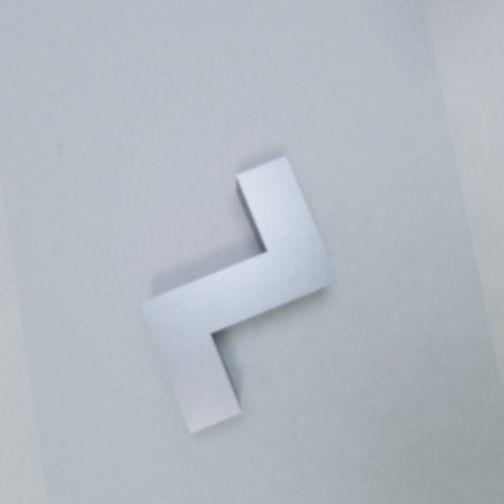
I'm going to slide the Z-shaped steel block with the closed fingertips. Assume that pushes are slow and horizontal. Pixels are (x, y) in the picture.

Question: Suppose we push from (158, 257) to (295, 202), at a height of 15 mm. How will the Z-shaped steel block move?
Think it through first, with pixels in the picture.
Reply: In the picture, it goes mostly right.
The center of mass is at (238, 293).
The push's line passes above the center of mass.
Pushing right, above the center of mass, turns it clockwise.
Answer: It slides, and turns clockwise by about 20° (seen from above).
